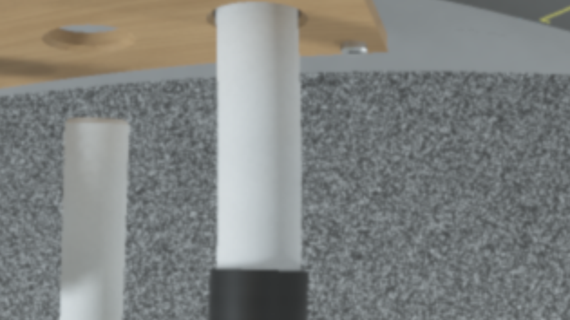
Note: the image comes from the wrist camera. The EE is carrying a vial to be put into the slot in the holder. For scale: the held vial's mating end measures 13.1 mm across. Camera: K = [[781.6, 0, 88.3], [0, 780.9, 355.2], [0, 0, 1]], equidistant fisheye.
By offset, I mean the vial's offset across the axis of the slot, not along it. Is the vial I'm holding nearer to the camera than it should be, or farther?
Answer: It's farther than it should be.

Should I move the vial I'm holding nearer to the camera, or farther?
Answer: I should move it nearer.

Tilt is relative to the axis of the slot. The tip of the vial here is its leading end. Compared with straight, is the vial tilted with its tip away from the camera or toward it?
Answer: It's tilted with its tip toward the camera.

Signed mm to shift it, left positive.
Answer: 2 mm

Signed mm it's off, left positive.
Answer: -2 mm
